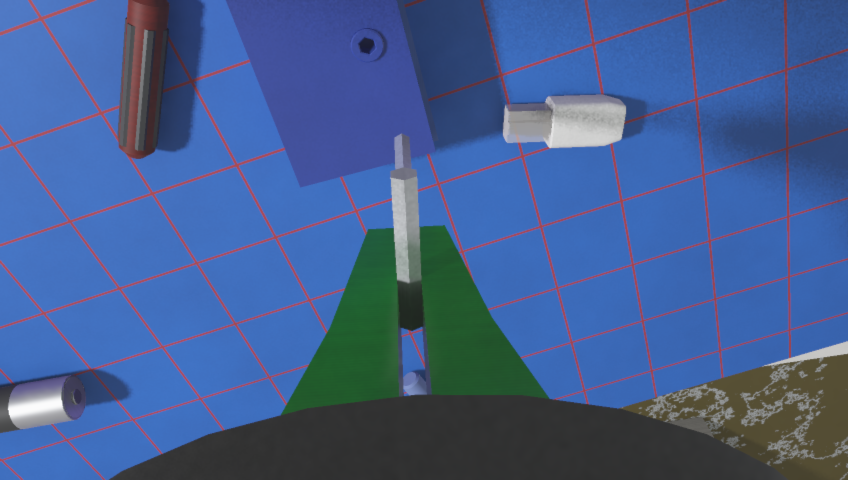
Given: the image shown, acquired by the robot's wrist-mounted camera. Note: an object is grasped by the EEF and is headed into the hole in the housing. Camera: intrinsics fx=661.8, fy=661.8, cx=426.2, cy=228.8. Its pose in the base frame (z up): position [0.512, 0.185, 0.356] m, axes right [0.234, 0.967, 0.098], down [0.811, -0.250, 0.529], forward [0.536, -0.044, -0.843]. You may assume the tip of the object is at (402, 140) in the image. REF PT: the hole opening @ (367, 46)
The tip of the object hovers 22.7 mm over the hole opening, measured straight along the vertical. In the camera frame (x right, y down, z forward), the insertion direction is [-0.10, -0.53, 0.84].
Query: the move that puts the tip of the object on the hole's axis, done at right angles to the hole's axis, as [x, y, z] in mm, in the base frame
[-20.8, -3.2, 0.0]
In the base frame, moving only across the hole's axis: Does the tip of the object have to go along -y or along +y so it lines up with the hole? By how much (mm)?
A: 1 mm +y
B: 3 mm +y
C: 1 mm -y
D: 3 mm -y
D
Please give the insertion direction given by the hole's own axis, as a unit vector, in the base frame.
[0.00, 0.00, -1.00]
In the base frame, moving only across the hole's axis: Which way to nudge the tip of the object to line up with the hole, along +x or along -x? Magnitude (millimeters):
-x, 21 mm
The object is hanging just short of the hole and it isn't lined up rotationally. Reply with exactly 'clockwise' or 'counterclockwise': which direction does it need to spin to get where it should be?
counterclockwise
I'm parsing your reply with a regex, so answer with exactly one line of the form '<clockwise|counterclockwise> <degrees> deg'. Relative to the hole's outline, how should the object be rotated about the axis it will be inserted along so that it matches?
counterclockwise 12 deg
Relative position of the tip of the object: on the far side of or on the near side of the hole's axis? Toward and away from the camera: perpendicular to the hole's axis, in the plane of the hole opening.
Far side
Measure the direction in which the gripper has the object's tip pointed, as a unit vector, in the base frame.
[0.04, 0.04, -1.00]
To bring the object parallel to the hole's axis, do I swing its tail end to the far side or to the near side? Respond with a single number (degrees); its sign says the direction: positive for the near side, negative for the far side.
-2
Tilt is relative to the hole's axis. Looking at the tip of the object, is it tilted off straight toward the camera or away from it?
Away
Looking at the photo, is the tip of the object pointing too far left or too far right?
It's pointing too far right.
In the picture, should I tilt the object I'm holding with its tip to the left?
Yes
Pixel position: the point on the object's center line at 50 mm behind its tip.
(406, 234)
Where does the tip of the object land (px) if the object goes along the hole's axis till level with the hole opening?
(396, 109)
